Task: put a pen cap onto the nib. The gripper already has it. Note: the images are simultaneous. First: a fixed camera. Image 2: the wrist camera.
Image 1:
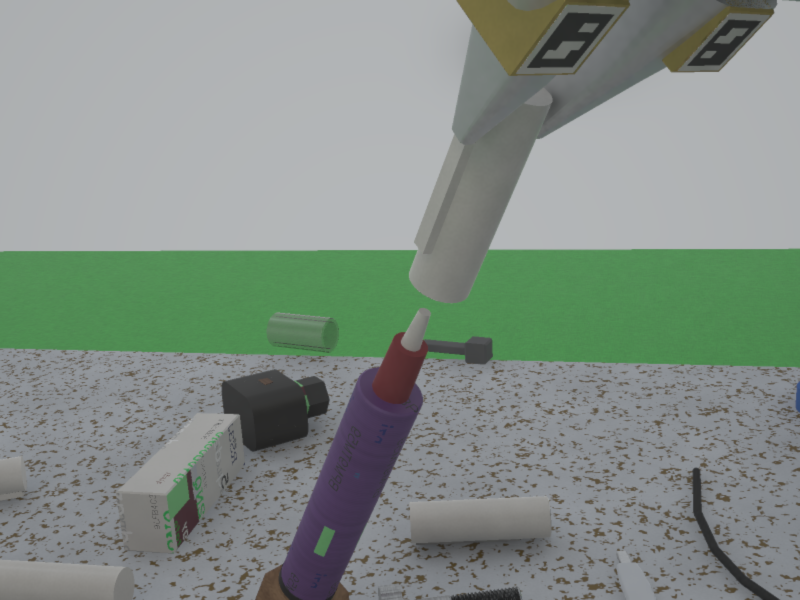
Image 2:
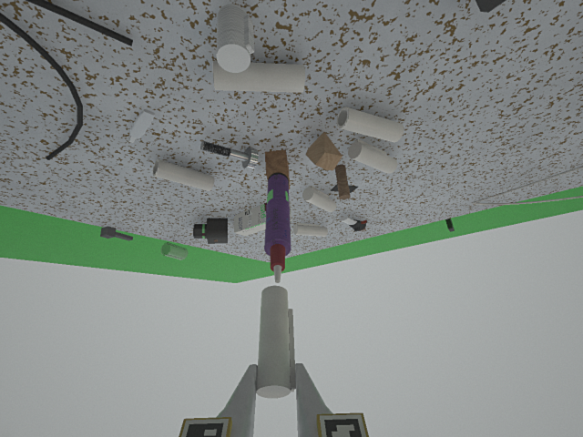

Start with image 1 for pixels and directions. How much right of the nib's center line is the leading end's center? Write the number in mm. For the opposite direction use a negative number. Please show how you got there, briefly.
Leading end at [438, 283], nib at [424, 311]
Gap along the axis ≈ 8.0 mm
Pushed straight on, it lands at [427, 308]
Its miss has a component of 1.6 px right
Scale that way ≈ 4.02 px/mm
Offset = 1.6 / 4.02 = 0.4 mm
Answer: 0.4

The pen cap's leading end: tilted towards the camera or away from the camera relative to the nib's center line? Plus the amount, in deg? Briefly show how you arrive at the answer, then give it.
If it were straight, the pen cap would be seen about 57° from end-on
It's seen about 58° from end-on
Its tail end leans 58 - 57 = 1° away from the camera, so its leading end points towards the camera
Answer: towards, 1°

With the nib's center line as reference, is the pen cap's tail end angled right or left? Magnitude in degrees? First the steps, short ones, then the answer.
Leading end at [438, 283]
30 mm back along its center line: [481, 179]
If it were straight, that would be at [483, 181]
The difference has a component of 2.8 px left
At about 4.41 px/mm, that's 2.8 / 4.41 = 0.6 mm
Its tail end leans asin(0.6 / 30) = 1° that way, so its leading end points right
Answer: left, 1°

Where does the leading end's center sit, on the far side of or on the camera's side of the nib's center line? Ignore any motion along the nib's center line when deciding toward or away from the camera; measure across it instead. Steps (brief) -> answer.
Image 1: leading end at [438, 283], nib at [424, 311]
Image 2: leading end at [274, 293], nib at [277, 281]
Let g be the gap along the axis, d the offset away from image 1's camera, and s the offset to the right in image 1
s ≈ 0.4 mm
In image 1 it looks 7.6 mm out along the axis: 0.82 g + 0.57 d = 7.6
In image 2 it looks -1.7 mm across the axis (right is positive): -0.78 d - 0.63 s = -1.7
Solving: g = 8.0 mm, d = 1.9 mm
Answer: far side
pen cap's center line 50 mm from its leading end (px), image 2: [273, 384]
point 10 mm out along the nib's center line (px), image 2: [277, 295]
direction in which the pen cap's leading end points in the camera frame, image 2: [-0.03, -0.66, 0.75]
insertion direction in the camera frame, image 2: [-0.03, -0.64, 0.77]
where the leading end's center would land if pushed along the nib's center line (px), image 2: [274, 282]
